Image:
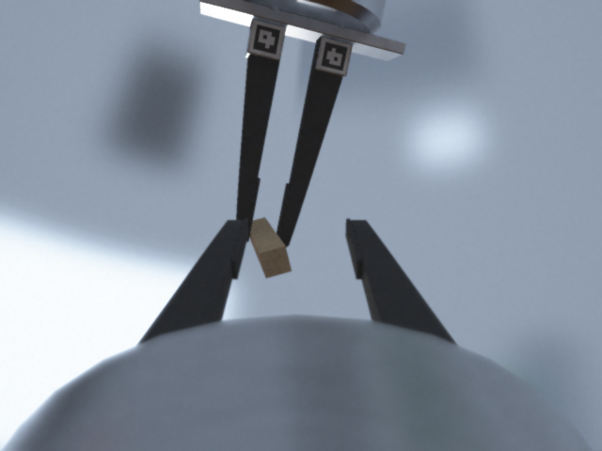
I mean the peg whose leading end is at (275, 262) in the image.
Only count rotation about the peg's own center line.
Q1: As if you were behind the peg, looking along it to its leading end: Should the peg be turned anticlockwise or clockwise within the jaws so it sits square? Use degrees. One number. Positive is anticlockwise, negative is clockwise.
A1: 25
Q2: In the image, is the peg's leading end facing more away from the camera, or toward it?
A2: Toward
